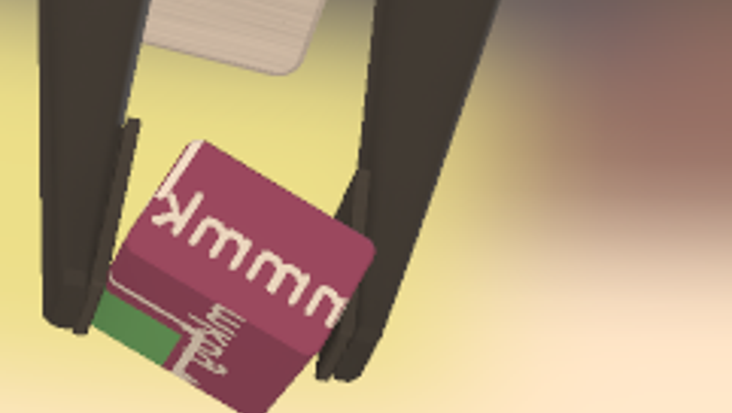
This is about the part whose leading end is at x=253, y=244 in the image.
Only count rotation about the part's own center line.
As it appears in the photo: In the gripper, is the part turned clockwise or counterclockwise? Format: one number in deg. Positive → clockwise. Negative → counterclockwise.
20
